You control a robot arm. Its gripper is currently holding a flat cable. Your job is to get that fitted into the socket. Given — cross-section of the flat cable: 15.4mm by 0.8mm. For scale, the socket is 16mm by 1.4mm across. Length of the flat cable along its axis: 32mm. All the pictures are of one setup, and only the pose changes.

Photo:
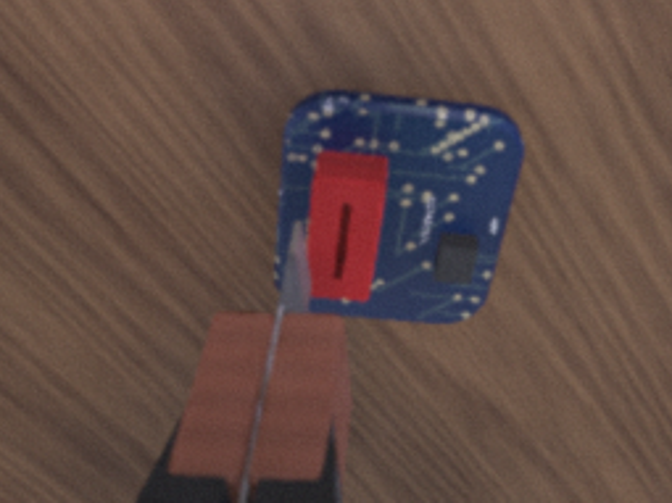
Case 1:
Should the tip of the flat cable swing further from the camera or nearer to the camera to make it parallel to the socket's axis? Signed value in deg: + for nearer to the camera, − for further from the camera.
-7.9

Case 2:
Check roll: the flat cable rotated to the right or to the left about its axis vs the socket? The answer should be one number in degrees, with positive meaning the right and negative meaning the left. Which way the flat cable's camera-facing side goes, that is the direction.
-7.7

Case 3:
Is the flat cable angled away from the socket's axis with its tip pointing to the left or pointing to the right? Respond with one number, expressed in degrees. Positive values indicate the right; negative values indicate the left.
0.7

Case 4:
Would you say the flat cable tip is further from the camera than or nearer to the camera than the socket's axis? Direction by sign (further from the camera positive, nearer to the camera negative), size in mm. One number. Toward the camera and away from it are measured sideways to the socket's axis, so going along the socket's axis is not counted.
-4.7

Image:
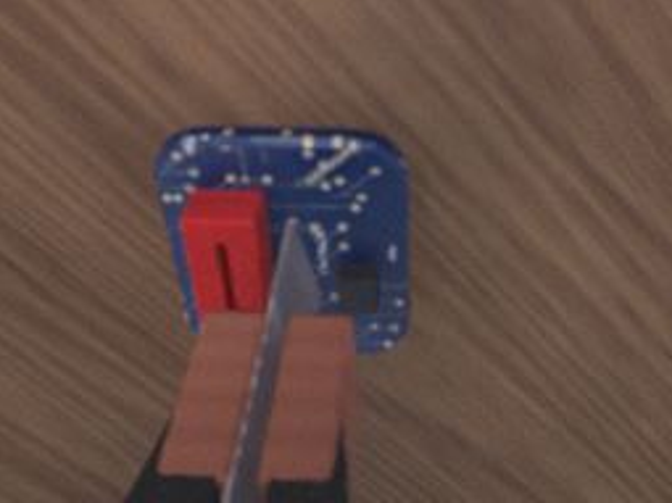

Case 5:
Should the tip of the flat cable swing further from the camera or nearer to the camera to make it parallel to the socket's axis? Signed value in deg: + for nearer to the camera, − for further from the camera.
-2.6

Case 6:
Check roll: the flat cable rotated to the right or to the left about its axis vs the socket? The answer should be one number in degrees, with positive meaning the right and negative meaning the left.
-9.8

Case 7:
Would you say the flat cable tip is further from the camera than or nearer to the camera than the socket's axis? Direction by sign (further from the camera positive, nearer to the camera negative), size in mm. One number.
-9.2

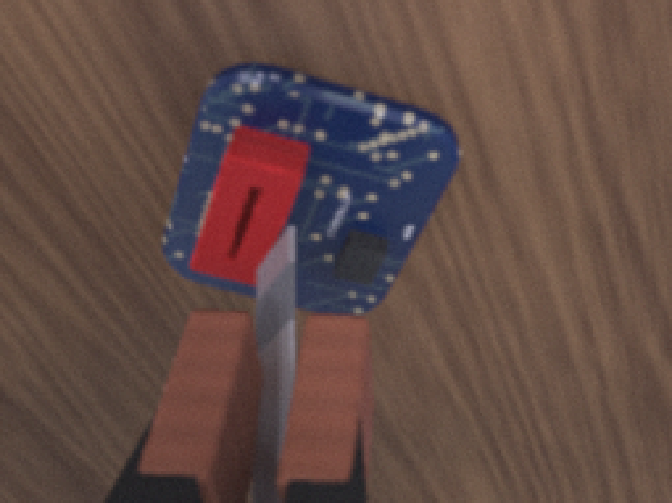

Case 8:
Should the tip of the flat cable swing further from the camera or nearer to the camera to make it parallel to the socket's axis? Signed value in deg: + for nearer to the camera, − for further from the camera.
-13.8

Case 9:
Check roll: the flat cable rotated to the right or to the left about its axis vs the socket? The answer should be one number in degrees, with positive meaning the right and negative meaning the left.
3.5

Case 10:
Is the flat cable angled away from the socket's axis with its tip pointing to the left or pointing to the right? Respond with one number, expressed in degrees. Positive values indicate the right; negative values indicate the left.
-14.9

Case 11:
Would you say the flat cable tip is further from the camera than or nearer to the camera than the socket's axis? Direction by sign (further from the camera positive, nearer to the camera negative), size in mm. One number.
0.3

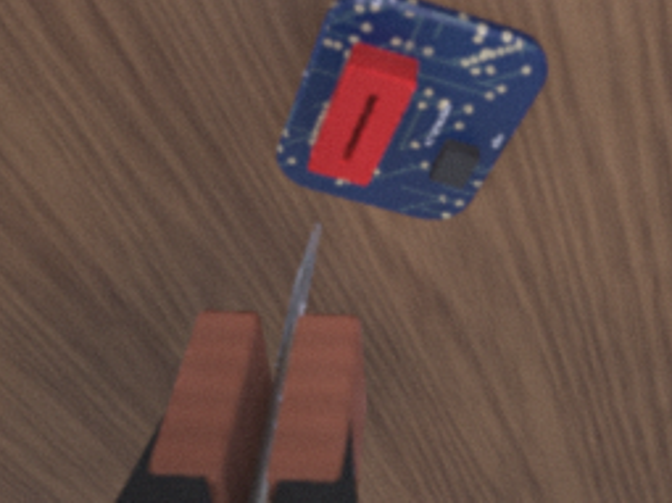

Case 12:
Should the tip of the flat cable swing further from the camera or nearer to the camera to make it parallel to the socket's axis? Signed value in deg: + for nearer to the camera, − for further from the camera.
0.6

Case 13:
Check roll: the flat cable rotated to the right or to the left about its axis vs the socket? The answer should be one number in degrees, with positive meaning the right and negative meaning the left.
-3.0

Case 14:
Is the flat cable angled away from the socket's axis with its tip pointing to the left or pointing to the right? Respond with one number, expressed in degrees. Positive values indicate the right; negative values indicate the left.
0.5

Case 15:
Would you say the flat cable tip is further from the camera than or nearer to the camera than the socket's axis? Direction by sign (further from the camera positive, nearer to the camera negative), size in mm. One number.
6.6

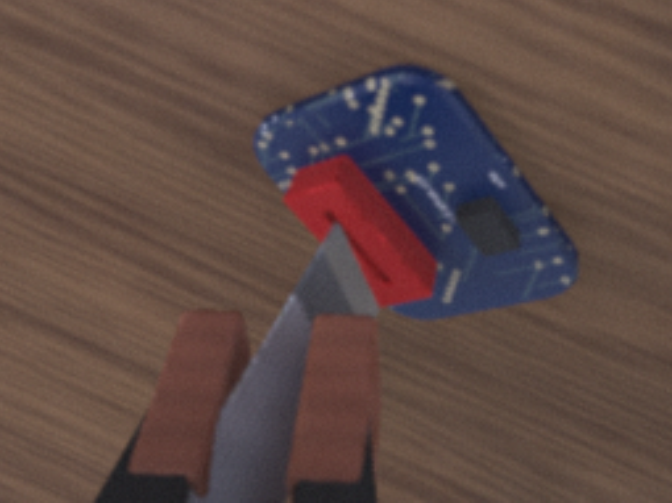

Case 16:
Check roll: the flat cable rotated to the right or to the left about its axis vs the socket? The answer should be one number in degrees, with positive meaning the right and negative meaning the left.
12.7

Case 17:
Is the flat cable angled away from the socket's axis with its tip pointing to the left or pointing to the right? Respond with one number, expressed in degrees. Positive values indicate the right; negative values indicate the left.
11.6

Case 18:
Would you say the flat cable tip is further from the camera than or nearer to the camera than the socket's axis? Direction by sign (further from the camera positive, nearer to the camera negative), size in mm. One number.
-4.3
